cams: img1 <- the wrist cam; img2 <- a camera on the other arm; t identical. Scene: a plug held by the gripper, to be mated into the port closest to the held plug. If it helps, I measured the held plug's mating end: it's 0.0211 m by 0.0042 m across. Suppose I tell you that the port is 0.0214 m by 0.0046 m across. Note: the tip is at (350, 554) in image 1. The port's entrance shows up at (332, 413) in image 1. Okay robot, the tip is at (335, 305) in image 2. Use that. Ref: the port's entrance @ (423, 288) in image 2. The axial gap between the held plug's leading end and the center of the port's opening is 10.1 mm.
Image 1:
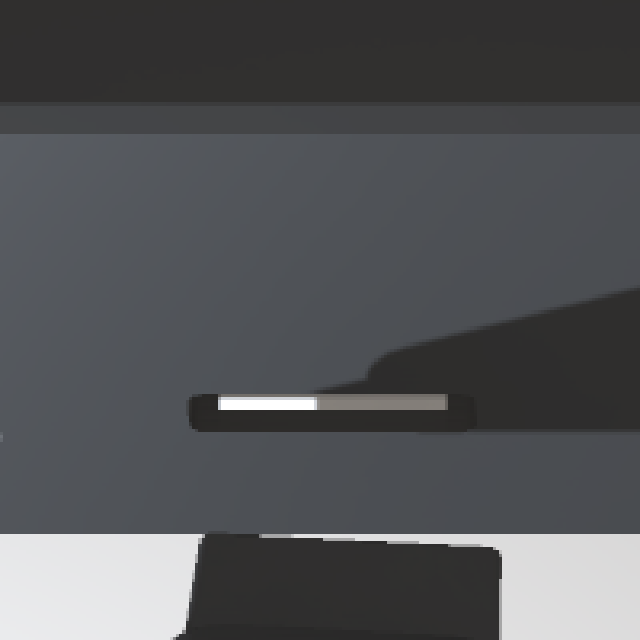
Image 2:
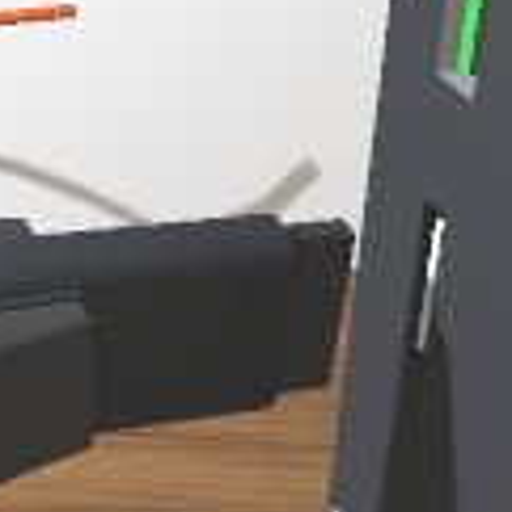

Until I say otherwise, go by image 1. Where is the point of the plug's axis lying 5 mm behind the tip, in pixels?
(344, 622)
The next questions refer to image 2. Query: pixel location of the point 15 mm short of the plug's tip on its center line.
(215, 319)
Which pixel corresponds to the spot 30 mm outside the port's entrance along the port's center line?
(182, 331)
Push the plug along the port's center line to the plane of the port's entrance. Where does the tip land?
(412, 291)
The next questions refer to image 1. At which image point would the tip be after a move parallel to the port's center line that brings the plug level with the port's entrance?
(355, 431)
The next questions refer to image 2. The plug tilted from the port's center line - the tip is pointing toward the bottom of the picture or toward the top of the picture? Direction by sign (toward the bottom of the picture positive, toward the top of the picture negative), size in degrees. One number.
+3
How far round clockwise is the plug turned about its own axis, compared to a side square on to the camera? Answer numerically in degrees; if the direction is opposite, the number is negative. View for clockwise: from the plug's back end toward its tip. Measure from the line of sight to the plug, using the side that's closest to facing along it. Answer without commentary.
+33
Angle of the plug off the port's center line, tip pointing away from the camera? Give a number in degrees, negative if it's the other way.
+1
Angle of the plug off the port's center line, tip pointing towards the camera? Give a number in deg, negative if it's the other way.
-1
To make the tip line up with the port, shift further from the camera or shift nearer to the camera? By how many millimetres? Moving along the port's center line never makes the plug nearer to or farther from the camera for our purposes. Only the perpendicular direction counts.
2.7 mm nearer
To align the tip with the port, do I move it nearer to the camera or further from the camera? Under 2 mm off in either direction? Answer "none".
nearer
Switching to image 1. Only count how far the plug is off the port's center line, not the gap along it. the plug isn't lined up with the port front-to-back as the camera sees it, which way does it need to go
forward, toward the camera
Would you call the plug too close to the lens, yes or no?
No
